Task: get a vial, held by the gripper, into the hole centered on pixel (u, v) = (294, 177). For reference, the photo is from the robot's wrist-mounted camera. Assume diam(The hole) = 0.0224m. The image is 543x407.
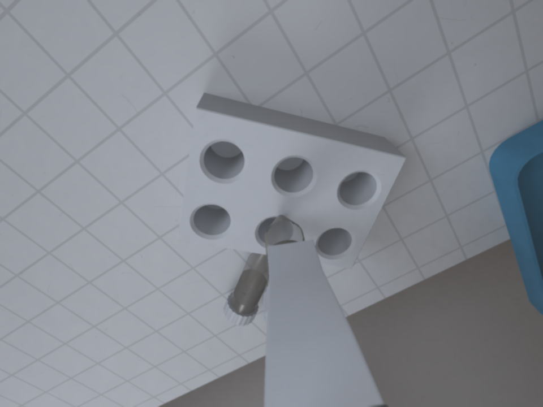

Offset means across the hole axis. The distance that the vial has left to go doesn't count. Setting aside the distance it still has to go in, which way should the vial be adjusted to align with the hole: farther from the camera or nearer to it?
Nearer

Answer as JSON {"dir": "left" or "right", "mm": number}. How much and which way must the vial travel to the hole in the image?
{"dir": "right", "mm": 12.7}
